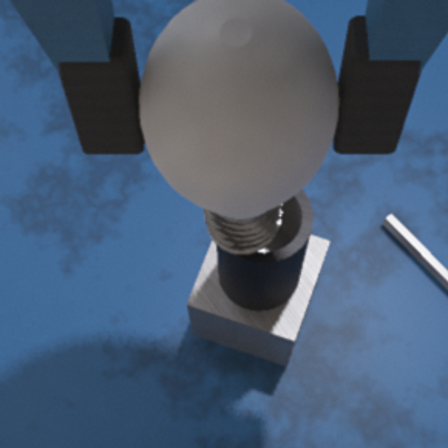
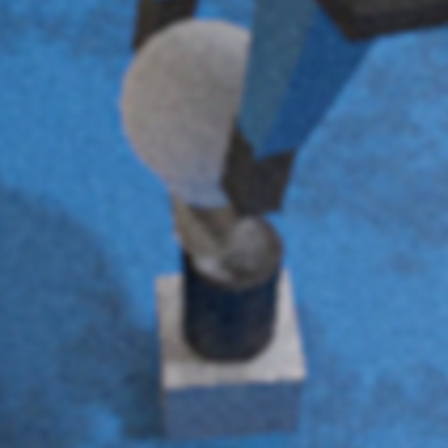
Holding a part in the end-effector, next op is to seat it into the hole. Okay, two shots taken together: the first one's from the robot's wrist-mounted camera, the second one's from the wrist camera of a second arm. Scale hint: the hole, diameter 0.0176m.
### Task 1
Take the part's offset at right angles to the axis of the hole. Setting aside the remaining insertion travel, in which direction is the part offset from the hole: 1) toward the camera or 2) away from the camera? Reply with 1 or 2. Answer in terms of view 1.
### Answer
1

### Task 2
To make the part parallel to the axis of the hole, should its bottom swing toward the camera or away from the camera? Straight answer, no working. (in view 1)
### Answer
toward

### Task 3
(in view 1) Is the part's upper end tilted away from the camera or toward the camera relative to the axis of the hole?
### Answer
toward
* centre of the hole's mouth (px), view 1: (263, 216)
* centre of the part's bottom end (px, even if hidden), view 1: (242, 221)
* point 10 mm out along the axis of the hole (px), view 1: (266, 191)
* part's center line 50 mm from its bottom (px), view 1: (236, 47)
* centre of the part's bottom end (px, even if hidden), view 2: (212, 229)
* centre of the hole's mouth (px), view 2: (231, 247)
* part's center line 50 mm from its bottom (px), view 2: (201, 52)
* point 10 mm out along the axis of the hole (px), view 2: (233, 216)
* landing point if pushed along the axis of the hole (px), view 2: (212, 235)
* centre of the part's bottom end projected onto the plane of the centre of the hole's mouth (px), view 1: (242, 225)
